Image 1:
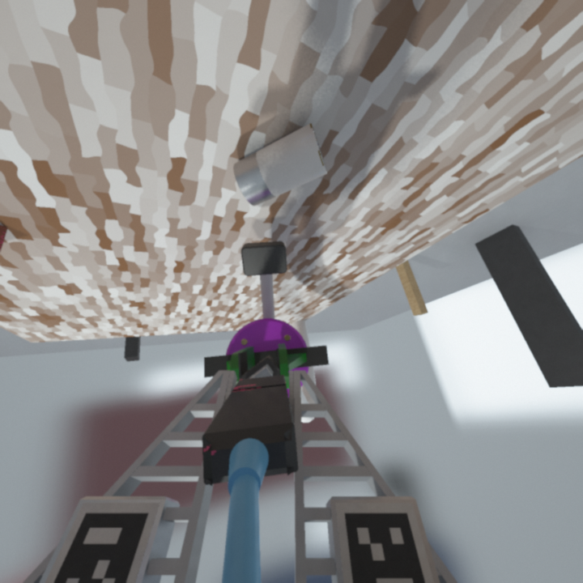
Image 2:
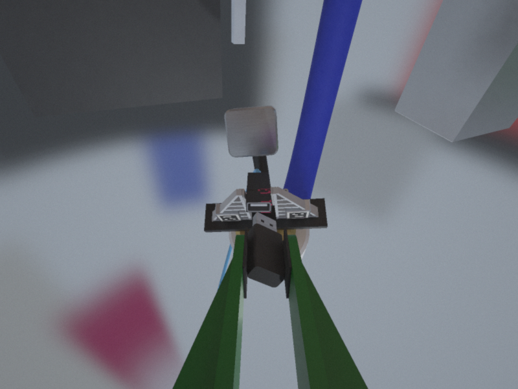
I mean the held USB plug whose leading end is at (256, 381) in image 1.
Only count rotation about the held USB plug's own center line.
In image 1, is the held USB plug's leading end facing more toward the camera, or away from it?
Toward
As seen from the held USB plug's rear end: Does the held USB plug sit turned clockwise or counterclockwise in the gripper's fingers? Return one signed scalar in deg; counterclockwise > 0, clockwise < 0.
-31
